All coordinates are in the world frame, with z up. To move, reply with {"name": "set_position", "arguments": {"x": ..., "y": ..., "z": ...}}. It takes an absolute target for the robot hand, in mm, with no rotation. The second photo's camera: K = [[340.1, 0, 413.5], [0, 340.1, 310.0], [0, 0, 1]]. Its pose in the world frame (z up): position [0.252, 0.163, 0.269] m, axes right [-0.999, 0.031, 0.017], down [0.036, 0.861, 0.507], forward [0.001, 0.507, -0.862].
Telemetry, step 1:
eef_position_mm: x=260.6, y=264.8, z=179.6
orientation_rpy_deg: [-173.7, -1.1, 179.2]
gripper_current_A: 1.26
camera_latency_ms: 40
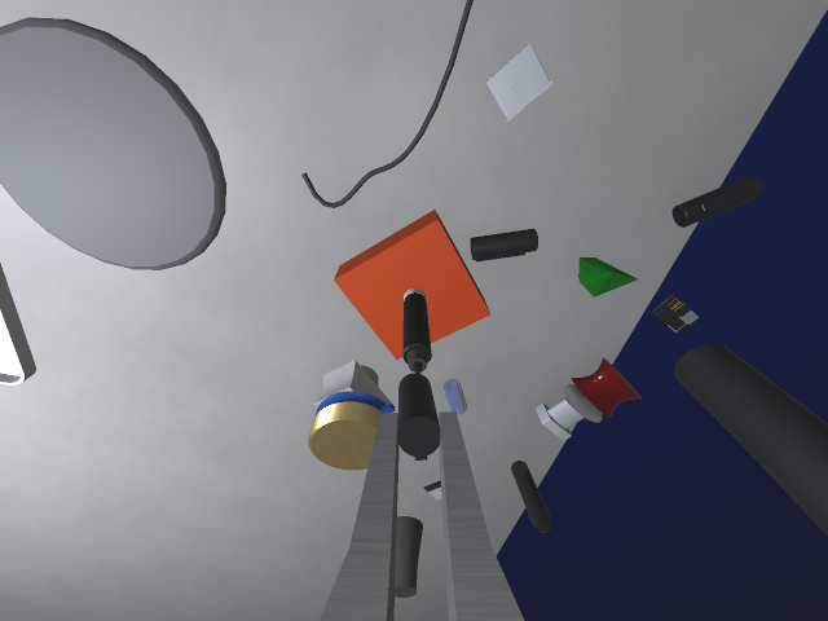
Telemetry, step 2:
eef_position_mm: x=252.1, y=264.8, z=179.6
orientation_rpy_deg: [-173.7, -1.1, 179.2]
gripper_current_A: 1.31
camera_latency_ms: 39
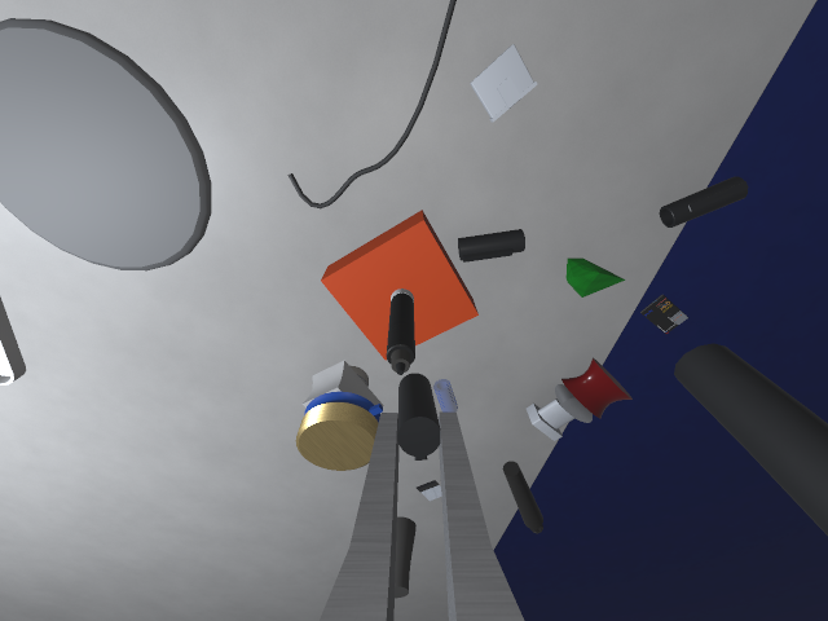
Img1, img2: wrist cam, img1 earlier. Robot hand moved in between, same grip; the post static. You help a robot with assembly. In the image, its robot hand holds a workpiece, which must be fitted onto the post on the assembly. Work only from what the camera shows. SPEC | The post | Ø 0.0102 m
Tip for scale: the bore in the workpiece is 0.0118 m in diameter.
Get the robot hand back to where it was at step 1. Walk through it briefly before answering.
Now at x=252.1, y=264.8, z=179.6
Move by x=8.5, y=0.0, z=0.0
x: 252.1 + 8.5 = 260.6
y: 264.8 + 0.0 = 264.8
z: 179.6 + 0.0 = 179.6
Final answer: {"name": "set_position", "arguments": {"x": 260.6, "y": 264.8, "z": 179.6}}

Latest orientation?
[-173.7, -1.1, 179.2]
